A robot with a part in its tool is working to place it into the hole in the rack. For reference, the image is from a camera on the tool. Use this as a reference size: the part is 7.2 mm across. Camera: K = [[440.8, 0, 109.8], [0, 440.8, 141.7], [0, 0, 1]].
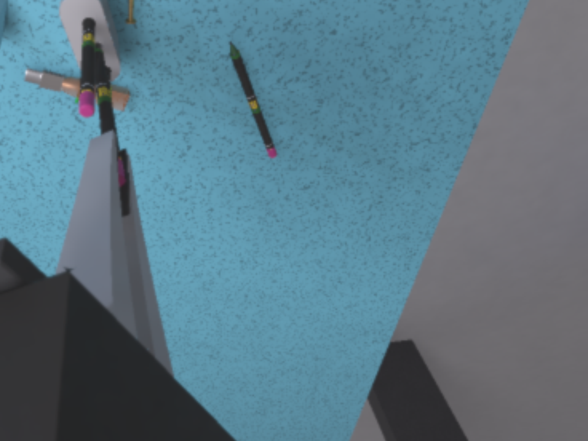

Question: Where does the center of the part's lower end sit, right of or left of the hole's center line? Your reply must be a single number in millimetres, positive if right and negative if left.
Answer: 0

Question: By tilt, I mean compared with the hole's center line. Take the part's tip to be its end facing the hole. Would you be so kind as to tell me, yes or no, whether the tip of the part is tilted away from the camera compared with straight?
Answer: Yes

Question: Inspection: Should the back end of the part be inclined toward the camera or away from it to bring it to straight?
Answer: The back end should be inclined 3° away from the camera.

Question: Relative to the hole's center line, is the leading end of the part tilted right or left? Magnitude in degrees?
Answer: left, 3°

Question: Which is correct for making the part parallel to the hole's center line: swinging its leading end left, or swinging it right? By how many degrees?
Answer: right, 3°

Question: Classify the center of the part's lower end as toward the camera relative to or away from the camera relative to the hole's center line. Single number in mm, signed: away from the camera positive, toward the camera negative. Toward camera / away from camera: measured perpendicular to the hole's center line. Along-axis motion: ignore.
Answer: -1

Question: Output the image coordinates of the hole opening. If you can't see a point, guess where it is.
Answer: (97, 48)

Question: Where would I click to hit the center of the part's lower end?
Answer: (96, 46)

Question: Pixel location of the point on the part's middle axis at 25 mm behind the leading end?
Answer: (99, 65)

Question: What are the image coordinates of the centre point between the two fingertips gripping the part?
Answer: (110, 146)

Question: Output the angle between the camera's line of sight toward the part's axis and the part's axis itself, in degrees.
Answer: 25°

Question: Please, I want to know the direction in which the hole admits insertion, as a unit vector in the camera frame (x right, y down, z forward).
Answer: [-0.03, -0.65, 0.76]

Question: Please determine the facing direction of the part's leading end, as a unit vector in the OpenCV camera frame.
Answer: [-0.09, -0.60, 0.80]

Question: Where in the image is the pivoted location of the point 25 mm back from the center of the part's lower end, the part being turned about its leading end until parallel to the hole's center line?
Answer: (96, 68)

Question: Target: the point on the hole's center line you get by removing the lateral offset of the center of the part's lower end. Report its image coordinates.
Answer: (97, 48)
